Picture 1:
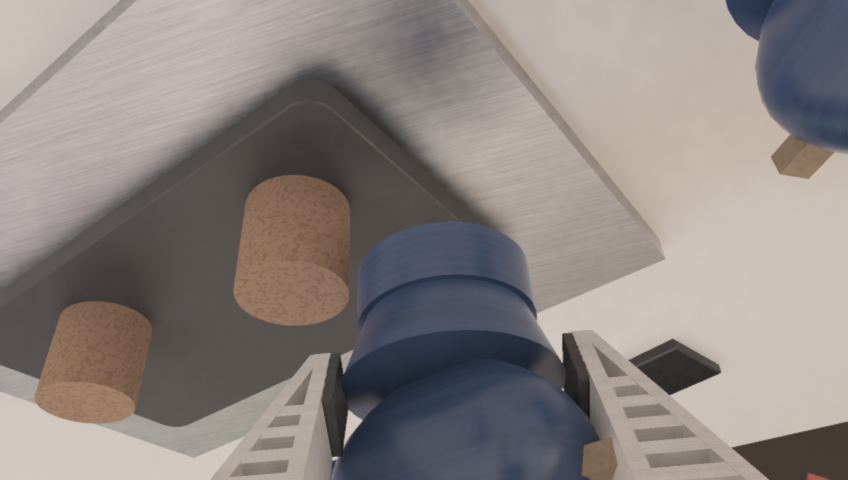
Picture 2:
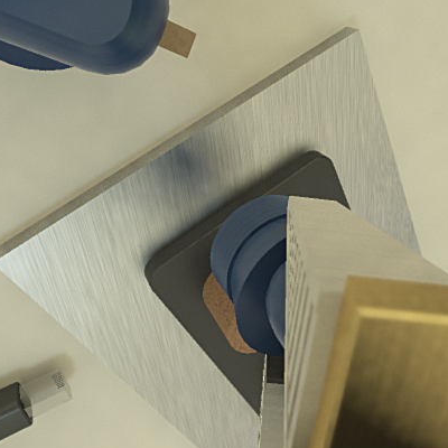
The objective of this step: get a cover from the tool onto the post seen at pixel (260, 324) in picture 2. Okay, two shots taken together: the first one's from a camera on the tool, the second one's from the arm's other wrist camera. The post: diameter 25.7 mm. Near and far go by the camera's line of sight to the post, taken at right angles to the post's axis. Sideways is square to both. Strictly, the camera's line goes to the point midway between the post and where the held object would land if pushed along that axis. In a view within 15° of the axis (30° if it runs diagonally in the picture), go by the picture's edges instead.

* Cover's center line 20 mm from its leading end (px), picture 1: (450, 356)
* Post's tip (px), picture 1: (292, 295)
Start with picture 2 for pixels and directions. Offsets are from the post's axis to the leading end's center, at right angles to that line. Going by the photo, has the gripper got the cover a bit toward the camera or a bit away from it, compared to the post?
A bit toward the camera, 29.9 mm.
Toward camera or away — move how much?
29.9 mm away from the camera.
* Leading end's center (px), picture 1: (443, 275)
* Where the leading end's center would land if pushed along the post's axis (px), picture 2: (260, 243)
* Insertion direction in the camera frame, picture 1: [-0.06, -0.78, 0.63]
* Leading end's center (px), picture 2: (262, 245)
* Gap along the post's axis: 1.7 mm
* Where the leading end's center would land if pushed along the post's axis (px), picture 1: (442, 269)
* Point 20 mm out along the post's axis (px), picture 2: (287, 361)
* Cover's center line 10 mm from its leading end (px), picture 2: (277, 261)
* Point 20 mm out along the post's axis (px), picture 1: (286, 374)
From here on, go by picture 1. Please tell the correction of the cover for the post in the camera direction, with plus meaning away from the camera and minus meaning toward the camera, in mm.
+9.1 mm
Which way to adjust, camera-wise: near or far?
Far.
